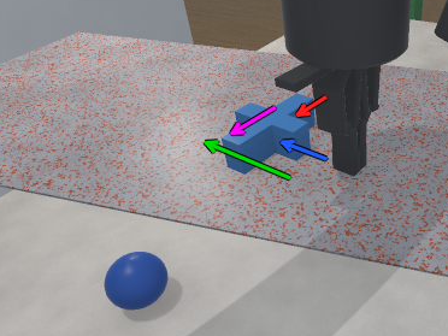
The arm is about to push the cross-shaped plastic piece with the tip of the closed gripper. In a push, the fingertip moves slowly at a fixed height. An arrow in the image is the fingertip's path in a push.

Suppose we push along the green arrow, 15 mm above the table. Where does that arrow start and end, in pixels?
From (289, 177) to (206, 142)

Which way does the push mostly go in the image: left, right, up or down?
left

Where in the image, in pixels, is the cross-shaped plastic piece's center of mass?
(272, 130)

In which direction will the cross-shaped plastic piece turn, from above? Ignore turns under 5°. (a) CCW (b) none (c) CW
c
